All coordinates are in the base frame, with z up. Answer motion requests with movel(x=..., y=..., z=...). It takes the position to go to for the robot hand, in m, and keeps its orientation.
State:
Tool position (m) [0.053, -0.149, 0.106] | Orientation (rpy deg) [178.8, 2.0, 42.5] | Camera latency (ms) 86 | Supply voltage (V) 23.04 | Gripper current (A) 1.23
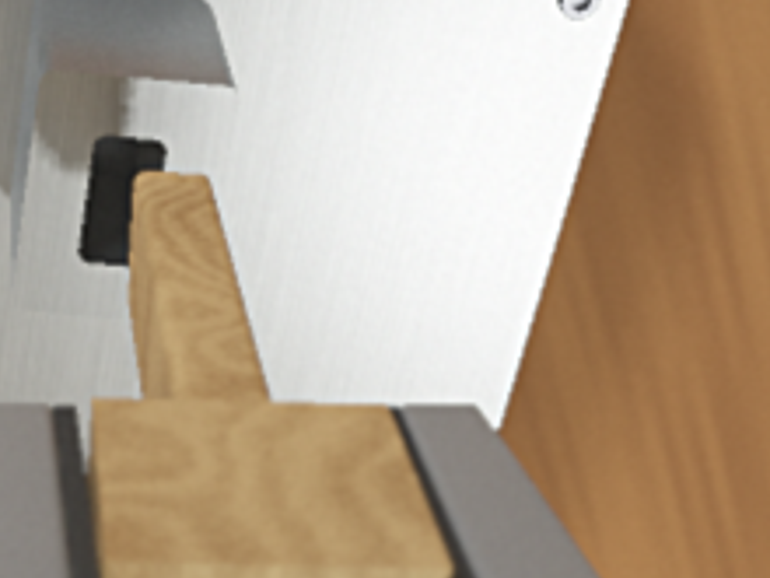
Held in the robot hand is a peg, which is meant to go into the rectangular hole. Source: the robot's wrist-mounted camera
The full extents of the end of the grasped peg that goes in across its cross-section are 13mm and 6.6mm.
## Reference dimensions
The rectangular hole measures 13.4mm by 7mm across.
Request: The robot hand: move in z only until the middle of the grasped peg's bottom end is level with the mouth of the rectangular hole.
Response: movel(x=0.053, y=-0.149, z=0.091)

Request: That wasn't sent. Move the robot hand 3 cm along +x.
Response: movel(x=0.083, y=-0.149, z=0.106)
